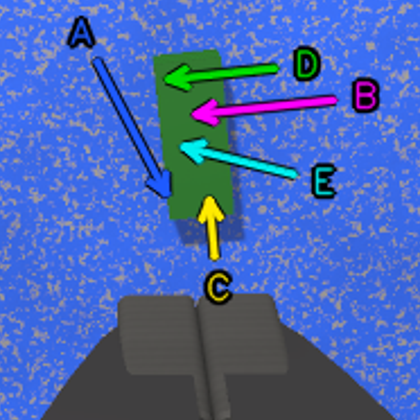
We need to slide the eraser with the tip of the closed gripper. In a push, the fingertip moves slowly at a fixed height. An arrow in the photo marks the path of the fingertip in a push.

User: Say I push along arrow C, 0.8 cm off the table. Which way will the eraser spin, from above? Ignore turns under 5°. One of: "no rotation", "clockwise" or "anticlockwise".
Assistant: no rotation
